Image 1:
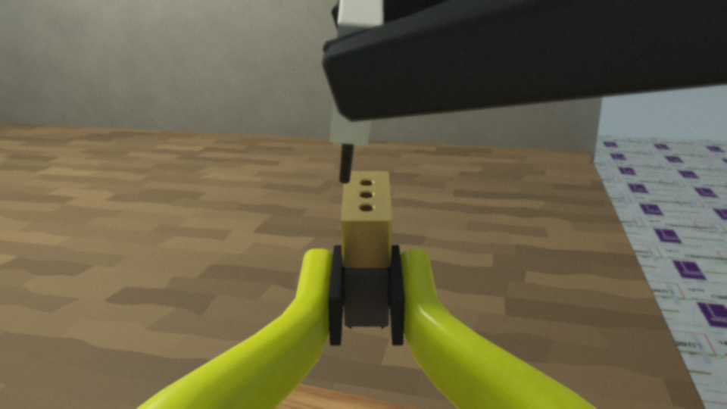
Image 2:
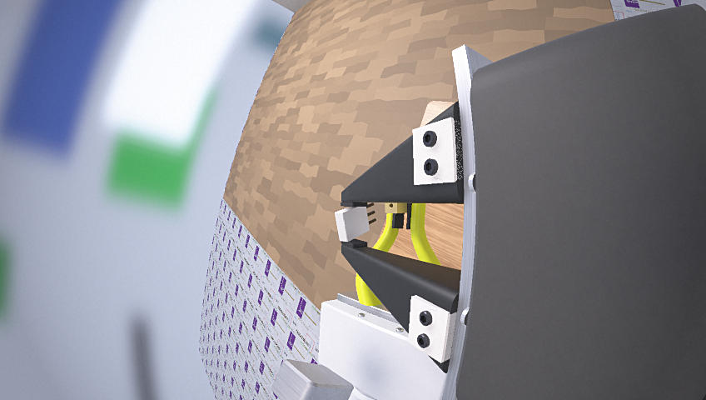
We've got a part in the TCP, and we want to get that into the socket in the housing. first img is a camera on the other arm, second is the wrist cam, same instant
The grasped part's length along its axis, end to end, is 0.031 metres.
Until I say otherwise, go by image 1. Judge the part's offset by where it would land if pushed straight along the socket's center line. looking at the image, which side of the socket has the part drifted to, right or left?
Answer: left
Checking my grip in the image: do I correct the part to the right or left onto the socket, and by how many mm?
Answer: Right, 4 mm
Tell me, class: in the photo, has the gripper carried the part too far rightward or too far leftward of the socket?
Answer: It has carried it too far leftward.
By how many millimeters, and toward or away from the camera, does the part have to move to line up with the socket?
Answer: 9 mm away from the camera.
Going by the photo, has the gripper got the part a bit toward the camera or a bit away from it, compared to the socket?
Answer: A bit toward the camera, 9 mm.
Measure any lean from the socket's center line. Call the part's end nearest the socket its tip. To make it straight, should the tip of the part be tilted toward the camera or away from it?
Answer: The tip should be tilted 13° toward the camera.
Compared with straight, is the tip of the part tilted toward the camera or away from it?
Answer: The tip is tilted 13° away from the camera.
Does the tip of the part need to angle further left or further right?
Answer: Further right
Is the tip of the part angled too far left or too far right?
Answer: Too far left
